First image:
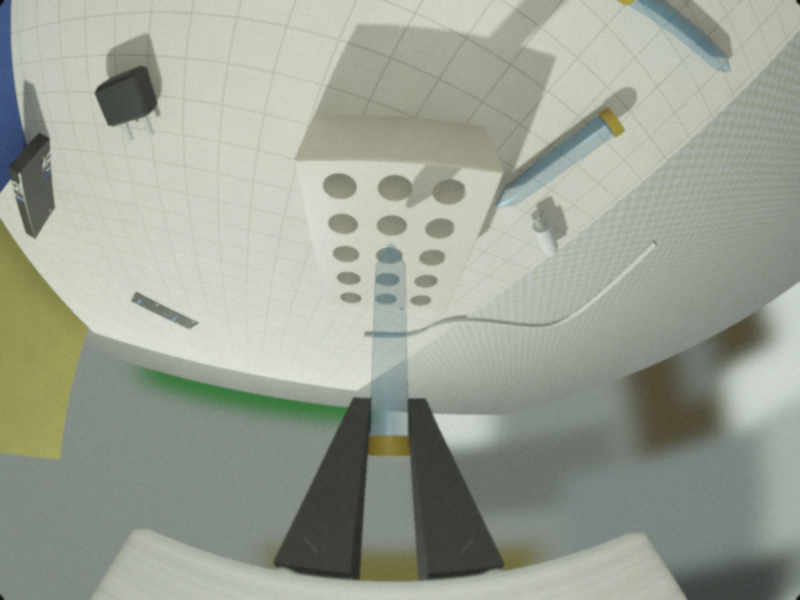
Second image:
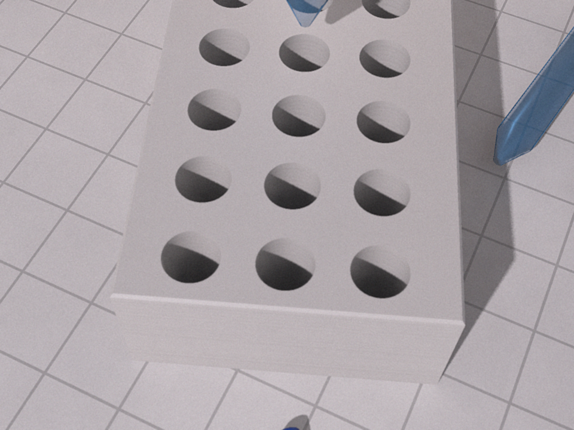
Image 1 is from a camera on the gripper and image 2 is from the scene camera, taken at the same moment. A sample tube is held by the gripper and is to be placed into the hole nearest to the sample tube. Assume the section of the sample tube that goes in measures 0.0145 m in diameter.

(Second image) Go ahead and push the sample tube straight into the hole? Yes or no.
Yes. It's lined up and straight, so push it straight in.
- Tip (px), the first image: (391, 245)
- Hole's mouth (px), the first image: (391, 225)
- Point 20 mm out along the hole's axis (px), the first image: (391, 255)
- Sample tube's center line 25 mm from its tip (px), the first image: (390, 287)
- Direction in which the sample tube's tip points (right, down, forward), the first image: [0.00, -0.87, 0.50]
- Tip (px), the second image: (305, 23)
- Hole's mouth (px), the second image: (304, 52)
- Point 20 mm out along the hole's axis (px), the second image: (306, 6)
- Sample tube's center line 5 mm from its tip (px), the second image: (305, 11)
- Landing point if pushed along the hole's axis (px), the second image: (303, 53)
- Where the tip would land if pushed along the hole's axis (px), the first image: (391, 226)

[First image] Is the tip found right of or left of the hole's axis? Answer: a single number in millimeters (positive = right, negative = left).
0
